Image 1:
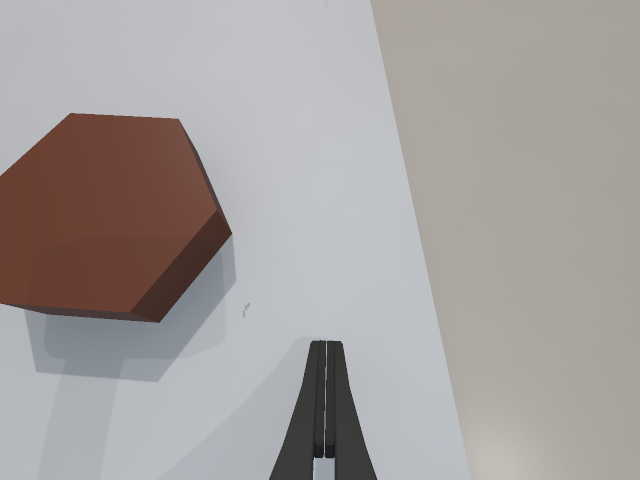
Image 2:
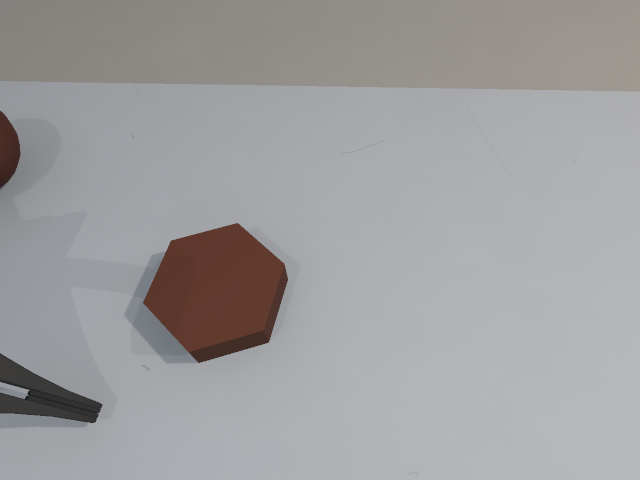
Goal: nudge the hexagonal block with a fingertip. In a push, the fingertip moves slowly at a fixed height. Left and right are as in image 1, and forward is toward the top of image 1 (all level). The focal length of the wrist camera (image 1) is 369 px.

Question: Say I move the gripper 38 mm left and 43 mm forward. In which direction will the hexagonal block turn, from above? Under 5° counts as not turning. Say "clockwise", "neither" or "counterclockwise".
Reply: counterclockwise

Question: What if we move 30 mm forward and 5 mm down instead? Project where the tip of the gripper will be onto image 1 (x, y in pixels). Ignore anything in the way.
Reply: [325, 247]

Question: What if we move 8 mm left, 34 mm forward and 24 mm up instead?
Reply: [291, 195]

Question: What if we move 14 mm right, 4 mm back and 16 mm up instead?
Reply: [390, 359]

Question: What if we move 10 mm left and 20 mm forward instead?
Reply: [291, 275]

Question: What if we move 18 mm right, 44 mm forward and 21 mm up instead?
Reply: [394, 164]
